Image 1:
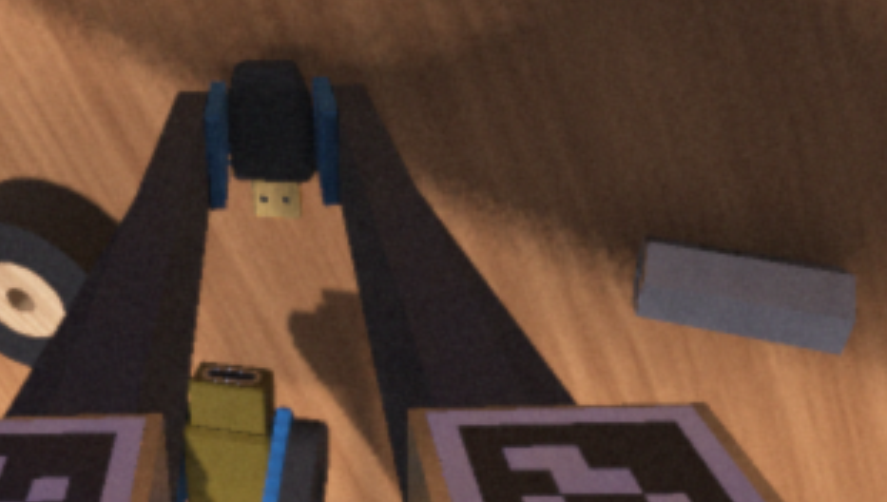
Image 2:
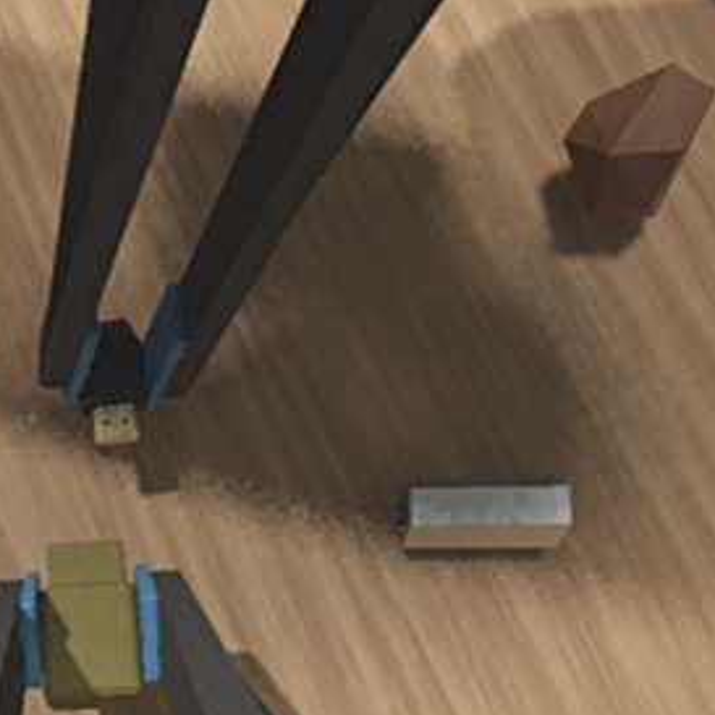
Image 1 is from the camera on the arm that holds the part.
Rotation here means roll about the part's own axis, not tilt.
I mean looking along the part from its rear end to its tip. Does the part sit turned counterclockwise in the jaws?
No
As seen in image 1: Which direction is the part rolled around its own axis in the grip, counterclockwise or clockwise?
Clockwise
